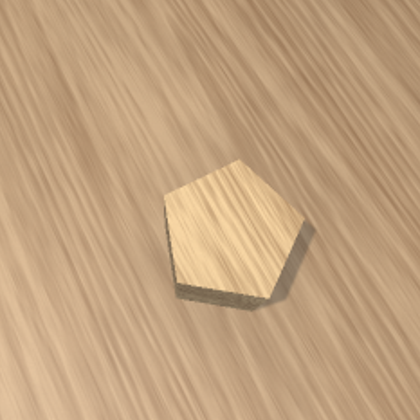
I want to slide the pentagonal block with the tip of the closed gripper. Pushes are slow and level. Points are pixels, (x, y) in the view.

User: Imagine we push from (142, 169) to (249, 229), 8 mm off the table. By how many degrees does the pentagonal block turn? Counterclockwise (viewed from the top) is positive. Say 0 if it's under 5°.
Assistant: -52
